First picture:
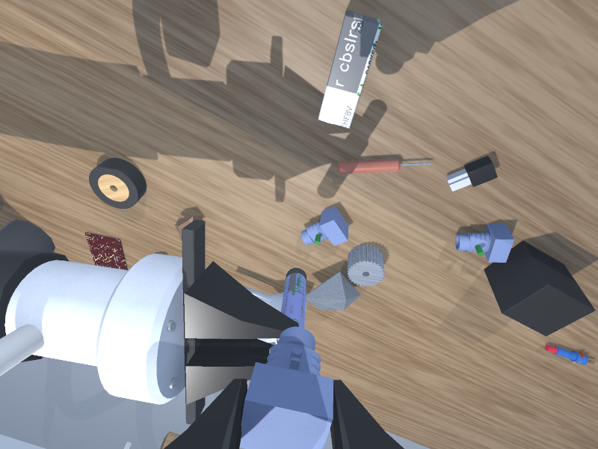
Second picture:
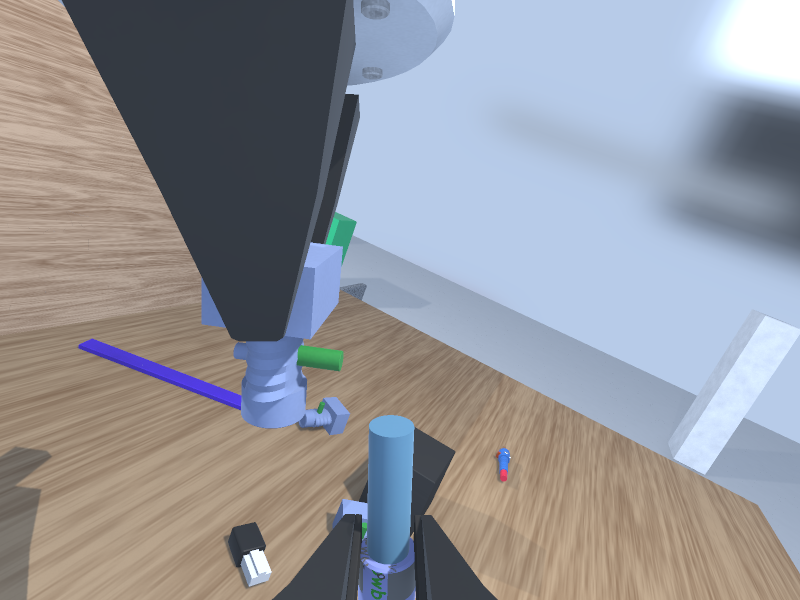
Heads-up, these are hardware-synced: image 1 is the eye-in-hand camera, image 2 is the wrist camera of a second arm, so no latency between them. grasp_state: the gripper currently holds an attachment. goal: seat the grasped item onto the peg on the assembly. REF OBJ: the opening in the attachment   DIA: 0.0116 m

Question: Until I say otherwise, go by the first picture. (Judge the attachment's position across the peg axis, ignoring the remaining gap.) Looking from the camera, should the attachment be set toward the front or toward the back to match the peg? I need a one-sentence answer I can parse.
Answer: It should be set toward the back.
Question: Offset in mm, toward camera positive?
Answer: 28.3 mm
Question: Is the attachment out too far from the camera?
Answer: No
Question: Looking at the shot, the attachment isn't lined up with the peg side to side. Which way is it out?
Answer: Right
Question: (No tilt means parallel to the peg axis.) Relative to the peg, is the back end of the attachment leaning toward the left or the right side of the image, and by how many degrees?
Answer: Toward the left side, 4 degrees
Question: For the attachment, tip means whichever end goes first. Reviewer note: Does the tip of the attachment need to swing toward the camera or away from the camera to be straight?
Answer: The tip needs to swing 5° away from the camera.
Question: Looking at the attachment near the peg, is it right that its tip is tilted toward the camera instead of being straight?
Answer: Yes
